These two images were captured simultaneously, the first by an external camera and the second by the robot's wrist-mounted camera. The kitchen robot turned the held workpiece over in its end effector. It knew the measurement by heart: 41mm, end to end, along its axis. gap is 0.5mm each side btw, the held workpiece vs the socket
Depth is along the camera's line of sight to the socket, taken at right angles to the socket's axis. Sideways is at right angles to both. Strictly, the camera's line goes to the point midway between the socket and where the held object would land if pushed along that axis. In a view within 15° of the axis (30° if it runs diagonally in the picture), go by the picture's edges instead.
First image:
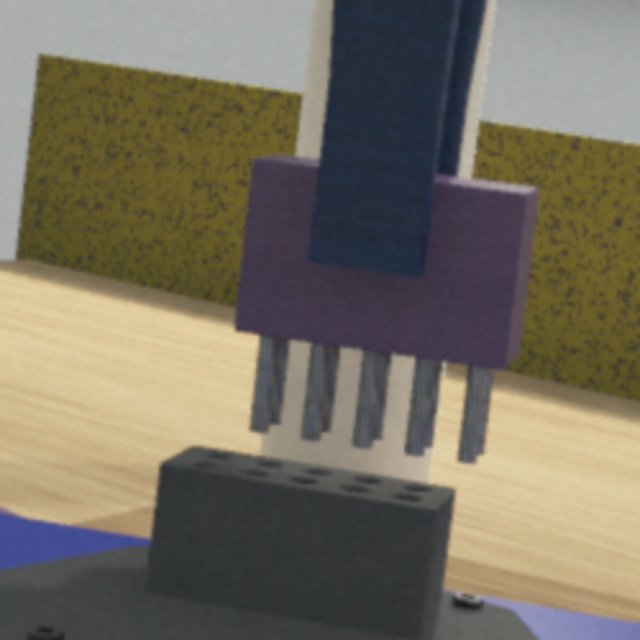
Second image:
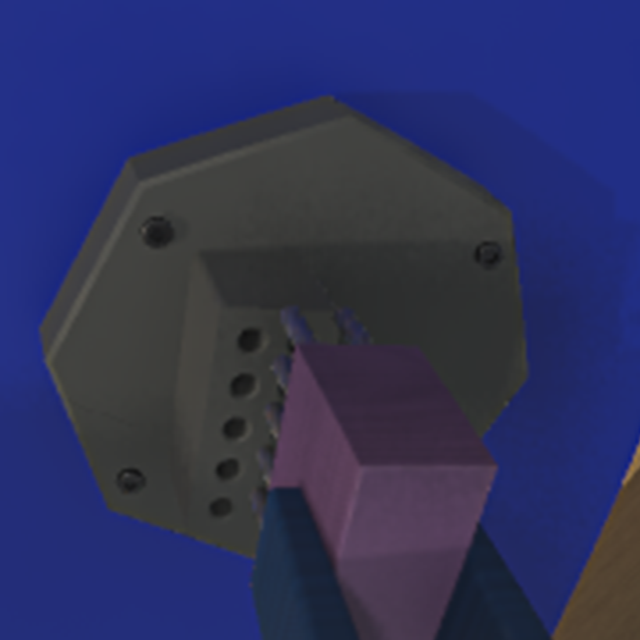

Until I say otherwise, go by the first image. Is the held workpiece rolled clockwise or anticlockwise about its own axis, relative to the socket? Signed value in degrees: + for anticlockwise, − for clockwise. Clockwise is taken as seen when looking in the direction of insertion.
1.3
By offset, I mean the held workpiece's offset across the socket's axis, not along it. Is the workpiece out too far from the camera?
No
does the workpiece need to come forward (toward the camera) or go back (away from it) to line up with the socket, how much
back, 4.5 mm
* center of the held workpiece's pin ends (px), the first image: (367, 442)
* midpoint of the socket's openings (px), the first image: (310, 476)
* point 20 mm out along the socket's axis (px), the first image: (327, 348)
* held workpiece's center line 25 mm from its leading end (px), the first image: (386, 280)
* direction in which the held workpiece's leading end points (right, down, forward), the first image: [-0.12, 0.99, 0.11]
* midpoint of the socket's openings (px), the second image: (260, 430)
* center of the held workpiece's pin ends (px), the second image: (299, 409)
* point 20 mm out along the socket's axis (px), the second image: (292, 509)
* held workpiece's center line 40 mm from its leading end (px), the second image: (385, 596)
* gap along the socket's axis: 7.1 mm
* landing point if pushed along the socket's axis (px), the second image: (287, 384)
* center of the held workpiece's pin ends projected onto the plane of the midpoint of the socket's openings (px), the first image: (361, 488)
